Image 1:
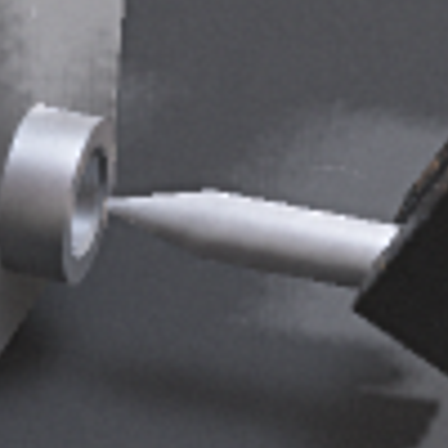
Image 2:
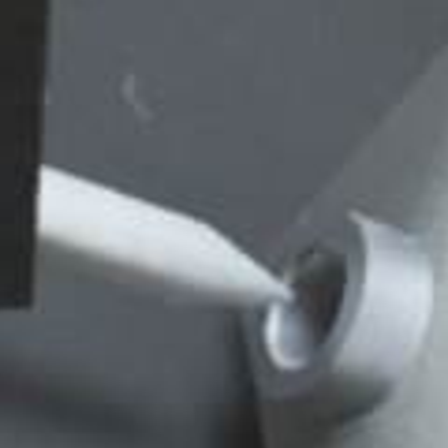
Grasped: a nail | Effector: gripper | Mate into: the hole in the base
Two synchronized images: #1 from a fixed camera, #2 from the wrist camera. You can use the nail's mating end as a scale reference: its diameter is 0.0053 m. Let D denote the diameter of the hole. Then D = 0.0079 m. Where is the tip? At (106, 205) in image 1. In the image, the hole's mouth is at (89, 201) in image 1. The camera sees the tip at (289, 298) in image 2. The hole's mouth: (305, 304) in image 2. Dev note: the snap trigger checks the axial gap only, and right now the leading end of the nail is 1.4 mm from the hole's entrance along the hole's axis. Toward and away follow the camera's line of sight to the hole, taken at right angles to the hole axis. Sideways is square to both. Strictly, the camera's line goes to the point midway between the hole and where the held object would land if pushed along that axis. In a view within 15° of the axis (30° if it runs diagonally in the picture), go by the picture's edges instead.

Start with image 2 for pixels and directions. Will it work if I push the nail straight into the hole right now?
Yes. It's lined up and straight, so slide it straight in.
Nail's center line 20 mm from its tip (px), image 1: (357, 254)
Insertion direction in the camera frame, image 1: [-0.94, -0.20, 0.28]
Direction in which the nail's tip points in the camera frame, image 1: [-0.94, -0.20, 0.28]
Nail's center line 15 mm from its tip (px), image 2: (101, 233)
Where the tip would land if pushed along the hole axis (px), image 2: (305, 304)
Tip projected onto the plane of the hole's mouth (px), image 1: (89, 201)
